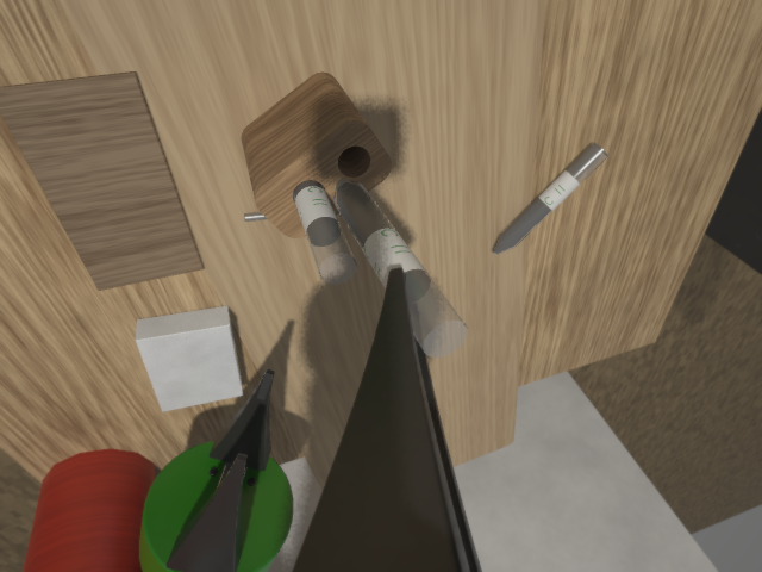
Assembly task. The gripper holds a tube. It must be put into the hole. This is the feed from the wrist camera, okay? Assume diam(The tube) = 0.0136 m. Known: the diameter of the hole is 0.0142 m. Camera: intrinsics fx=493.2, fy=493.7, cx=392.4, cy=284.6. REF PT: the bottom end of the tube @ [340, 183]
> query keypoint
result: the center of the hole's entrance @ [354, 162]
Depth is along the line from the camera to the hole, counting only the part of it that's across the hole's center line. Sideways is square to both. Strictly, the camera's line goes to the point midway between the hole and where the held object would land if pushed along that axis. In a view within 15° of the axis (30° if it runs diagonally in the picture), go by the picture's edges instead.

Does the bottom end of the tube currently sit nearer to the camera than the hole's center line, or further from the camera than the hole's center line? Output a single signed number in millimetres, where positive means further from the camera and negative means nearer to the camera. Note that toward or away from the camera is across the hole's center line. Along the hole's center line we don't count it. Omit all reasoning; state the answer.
0.7
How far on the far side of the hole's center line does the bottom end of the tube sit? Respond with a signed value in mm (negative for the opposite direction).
0.7
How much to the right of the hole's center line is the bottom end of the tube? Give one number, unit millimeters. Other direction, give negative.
-9.1
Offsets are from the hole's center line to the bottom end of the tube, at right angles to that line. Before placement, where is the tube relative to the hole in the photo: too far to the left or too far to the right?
It's too far to the left.
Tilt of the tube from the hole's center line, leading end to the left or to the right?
left
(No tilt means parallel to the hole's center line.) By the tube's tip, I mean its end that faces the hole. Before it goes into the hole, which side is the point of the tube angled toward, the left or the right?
It's angled toward the left.
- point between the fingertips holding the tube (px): [404, 289]
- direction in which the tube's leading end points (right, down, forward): [-0.38, -0.60, 0.71]
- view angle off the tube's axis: 32°
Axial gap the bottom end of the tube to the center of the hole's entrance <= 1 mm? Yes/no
no
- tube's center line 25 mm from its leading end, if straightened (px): [356, 215]
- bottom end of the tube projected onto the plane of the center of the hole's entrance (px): [336, 173]
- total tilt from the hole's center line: 4°
